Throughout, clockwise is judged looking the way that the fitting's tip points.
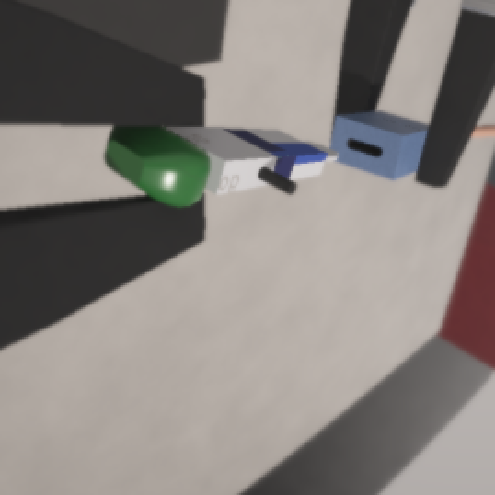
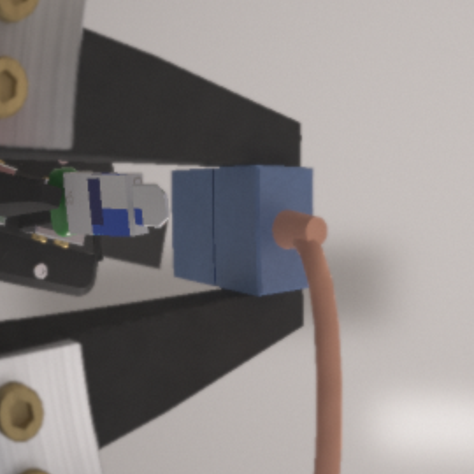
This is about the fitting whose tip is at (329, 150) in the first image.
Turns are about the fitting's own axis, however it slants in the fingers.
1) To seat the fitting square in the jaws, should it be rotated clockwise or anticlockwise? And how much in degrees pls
21° anticlockwise
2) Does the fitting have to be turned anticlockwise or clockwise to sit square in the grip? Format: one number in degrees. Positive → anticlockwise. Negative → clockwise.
21
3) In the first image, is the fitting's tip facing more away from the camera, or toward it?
away
